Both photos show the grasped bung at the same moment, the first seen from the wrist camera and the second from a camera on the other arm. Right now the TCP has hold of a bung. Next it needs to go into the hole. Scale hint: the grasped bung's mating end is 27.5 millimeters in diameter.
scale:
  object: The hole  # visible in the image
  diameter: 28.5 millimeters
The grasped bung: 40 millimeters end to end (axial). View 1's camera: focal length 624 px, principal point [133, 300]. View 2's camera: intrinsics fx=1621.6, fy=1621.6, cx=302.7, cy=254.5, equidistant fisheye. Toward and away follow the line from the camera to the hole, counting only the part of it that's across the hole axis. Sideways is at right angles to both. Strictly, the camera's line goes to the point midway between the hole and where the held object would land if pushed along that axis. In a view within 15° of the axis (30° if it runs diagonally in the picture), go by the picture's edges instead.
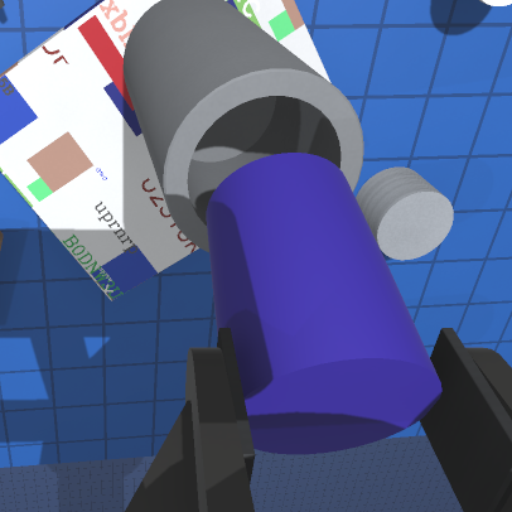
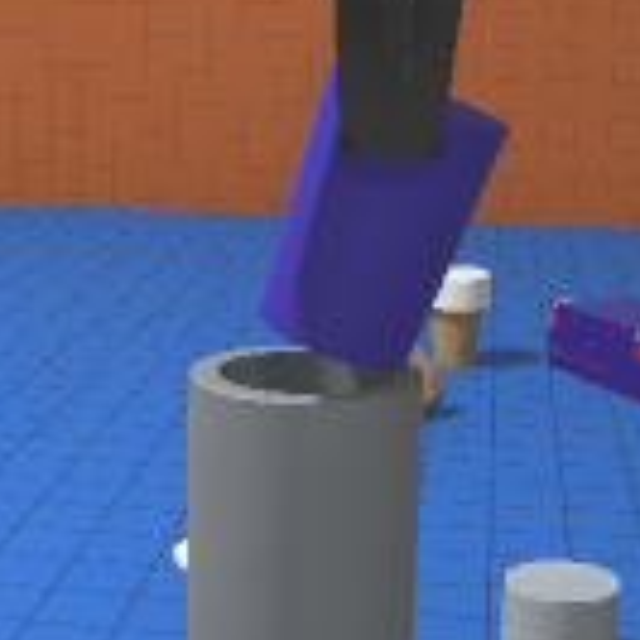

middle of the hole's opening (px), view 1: [264, 174]
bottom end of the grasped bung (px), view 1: [276, 208]
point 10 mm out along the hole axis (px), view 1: [280, 198]
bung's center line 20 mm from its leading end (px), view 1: [300, 297]
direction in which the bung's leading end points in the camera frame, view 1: [-0.06, -0.80, 0.60]
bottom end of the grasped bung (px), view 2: [333, 335]
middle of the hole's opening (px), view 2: [306, 371]
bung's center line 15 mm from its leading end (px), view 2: [365, 248]
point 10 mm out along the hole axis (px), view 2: [308, 309]
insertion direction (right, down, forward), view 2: [-0.02, 0.98, 0.17]
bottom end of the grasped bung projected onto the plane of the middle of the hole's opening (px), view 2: [332, 371]
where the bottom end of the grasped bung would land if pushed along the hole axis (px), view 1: [267, 193]
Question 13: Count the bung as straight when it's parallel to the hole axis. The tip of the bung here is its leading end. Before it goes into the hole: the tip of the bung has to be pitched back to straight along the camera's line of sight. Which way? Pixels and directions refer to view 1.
Away from the lens
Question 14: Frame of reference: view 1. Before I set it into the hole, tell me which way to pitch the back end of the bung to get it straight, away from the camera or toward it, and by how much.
Toward the camera by 13°
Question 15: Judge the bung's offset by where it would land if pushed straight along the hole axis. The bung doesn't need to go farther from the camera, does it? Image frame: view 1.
No, it doesn't.
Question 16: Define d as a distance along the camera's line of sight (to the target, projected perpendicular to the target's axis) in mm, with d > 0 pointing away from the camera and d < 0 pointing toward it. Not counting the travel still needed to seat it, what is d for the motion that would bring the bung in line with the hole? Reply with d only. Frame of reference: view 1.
-3.8
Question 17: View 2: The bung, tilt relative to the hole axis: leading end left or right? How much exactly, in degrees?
18° left
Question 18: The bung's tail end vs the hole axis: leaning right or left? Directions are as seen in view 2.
right
